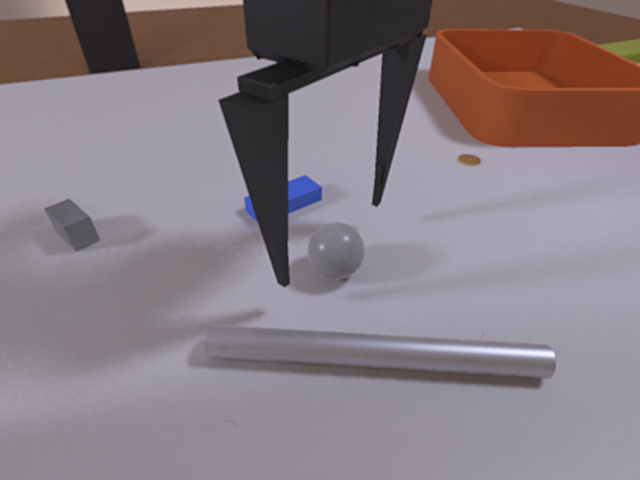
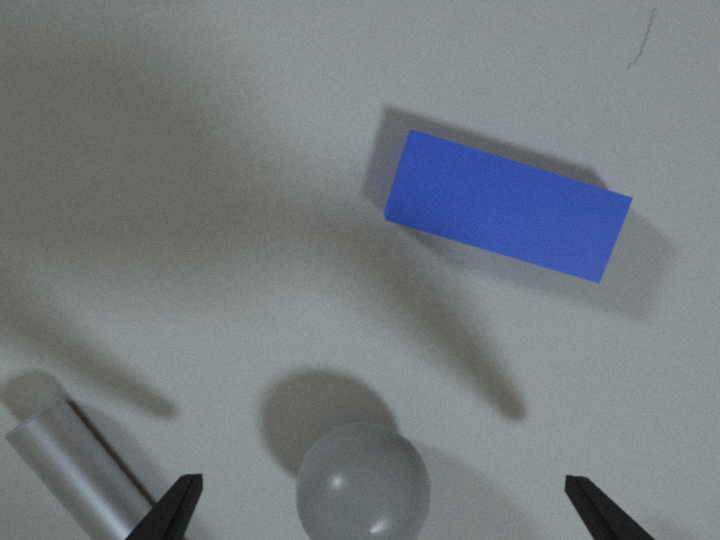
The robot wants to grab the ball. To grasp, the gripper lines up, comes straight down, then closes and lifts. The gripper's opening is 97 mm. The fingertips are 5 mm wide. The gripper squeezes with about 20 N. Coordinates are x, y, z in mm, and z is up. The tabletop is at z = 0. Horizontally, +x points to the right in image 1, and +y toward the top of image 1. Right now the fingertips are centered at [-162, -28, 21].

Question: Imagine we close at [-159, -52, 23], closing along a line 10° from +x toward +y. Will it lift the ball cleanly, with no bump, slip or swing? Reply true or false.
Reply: false
